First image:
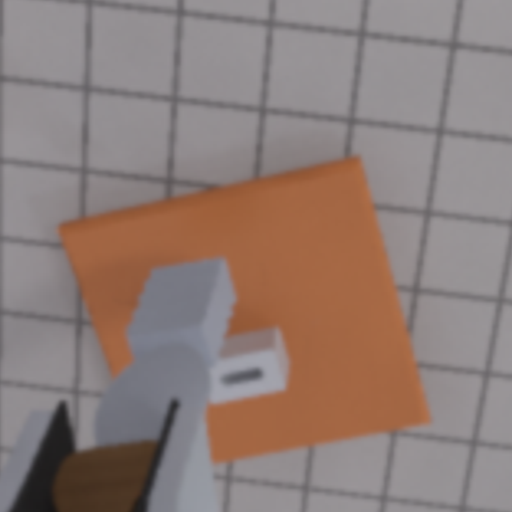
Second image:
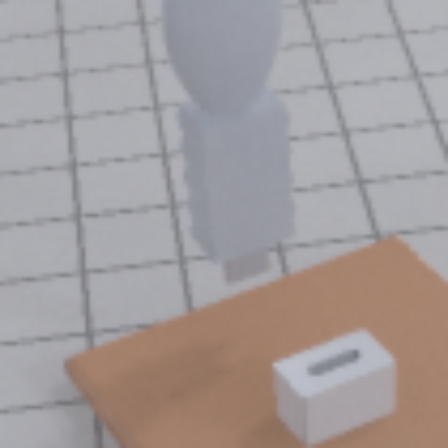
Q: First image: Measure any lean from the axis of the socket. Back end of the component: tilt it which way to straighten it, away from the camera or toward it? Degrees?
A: Toward the camera, 2°
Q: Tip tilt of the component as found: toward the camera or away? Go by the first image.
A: As found, the tip is tilted 2° toward the camera.
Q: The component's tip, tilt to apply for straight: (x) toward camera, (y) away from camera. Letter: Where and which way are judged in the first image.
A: y
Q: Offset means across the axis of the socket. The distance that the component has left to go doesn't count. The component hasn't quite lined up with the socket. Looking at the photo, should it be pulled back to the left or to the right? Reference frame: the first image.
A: It should be pulled back to the right.
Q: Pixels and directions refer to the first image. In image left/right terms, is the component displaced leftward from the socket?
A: Yes
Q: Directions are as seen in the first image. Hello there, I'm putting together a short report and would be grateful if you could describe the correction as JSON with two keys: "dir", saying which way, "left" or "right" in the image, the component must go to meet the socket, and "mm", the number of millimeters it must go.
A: {"dir": "right", "mm": 10.7}
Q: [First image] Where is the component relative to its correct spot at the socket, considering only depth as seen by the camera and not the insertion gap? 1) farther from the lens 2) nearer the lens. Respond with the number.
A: 2
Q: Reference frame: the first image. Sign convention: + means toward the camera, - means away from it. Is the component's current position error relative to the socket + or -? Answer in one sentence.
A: The error is +.
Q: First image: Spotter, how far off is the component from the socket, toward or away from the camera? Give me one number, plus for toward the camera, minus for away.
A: +17.0 mm
